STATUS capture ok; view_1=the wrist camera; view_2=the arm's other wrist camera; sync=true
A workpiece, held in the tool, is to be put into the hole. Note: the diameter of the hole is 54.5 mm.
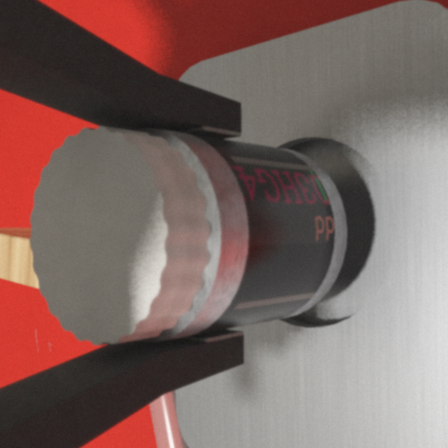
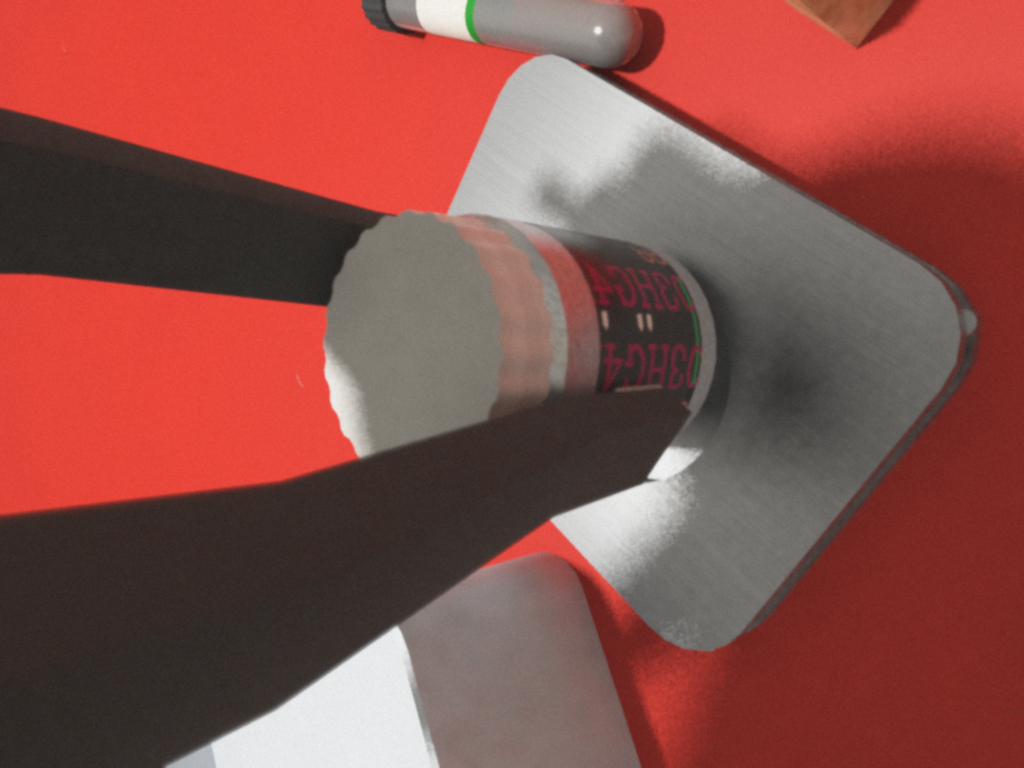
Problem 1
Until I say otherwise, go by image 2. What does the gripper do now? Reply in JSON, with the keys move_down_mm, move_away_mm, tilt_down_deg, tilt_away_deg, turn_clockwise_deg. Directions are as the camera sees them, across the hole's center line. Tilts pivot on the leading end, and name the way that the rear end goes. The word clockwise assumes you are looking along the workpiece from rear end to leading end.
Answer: {"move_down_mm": 5.1, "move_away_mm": 3.7, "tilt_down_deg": 0, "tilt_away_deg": 0, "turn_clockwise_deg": 0}
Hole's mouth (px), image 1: (304, 233)
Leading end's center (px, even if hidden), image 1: (274, 234)
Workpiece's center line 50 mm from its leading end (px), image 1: (147, 236)
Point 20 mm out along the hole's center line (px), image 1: (263, 233)
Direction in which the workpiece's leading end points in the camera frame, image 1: [0.69, -0.05, 0.72]
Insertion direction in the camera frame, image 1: [0.69, -0.05, 0.72]
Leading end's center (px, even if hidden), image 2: (624, 349)
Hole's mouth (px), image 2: (625, 371)
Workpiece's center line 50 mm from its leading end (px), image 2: (472, 348)
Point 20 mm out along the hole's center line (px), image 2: (575, 372)
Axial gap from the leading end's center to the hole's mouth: 6.0 mm
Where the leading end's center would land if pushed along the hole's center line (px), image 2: (638, 349)
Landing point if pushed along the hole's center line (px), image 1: (286, 233)
